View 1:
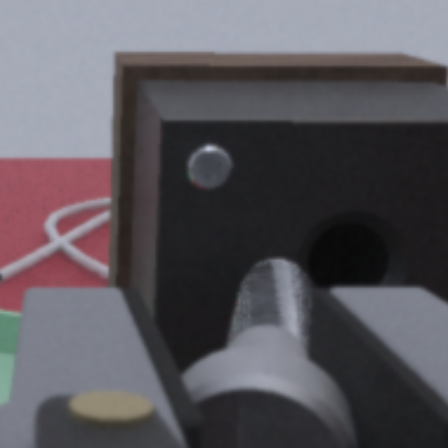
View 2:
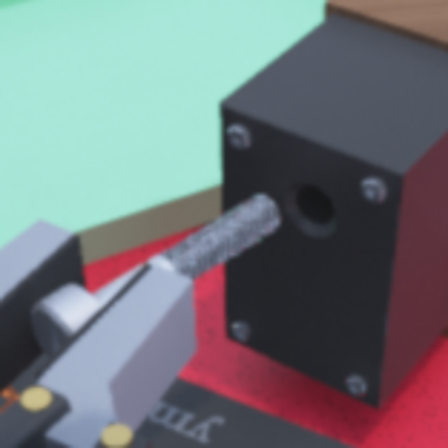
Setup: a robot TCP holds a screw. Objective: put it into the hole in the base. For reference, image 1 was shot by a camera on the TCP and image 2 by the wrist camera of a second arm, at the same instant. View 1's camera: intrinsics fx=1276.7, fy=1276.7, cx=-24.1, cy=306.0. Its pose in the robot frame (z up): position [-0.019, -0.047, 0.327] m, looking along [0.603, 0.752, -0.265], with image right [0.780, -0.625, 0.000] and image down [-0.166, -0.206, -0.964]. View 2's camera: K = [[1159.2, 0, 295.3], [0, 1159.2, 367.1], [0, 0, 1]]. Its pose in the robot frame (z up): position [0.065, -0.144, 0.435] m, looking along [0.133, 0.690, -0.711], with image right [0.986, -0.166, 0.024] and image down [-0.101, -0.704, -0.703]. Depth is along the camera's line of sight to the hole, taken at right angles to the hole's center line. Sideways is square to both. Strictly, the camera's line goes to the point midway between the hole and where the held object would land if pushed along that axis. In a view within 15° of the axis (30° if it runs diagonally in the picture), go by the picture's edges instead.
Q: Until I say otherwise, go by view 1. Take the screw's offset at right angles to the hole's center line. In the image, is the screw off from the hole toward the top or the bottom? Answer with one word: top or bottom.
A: bottom
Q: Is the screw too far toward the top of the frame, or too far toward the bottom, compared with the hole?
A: Too far toward the bottom
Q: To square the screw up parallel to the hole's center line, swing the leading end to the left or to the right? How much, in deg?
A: Left, 11°
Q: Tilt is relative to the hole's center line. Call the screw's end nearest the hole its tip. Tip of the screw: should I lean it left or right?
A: Left.
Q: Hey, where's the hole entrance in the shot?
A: (351, 265)
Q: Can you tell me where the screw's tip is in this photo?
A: (276, 292)
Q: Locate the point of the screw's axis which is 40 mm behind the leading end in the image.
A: (259, 414)
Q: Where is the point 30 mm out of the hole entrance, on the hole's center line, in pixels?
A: (425, 342)
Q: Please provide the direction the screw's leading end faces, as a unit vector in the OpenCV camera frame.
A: [0.25, -0.26, 0.93]
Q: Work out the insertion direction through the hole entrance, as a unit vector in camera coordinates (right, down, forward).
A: [0.06, -0.26, 0.96]
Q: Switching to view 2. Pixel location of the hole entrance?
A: (310, 209)
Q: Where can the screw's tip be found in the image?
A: (266, 211)
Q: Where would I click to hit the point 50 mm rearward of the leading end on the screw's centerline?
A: (69, 334)
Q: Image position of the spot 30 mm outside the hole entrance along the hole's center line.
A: (223, 293)
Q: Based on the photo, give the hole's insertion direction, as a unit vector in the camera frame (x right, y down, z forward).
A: [0.54, -0.59, 0.60]
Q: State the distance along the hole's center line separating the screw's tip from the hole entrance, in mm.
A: 2.5 mm
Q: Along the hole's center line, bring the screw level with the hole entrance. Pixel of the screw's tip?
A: (273, 205)
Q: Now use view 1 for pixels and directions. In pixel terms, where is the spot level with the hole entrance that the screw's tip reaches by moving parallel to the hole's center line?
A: (272, 287)
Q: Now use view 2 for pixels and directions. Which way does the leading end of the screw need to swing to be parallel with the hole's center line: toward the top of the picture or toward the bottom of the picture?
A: Up
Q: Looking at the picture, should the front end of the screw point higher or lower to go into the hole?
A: higher
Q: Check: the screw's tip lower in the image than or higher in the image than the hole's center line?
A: Higher
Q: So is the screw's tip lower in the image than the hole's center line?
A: No
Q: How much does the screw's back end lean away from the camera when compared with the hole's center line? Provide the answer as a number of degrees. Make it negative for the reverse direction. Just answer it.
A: 7
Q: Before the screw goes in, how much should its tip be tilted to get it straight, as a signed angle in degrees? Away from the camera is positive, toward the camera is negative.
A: +7°
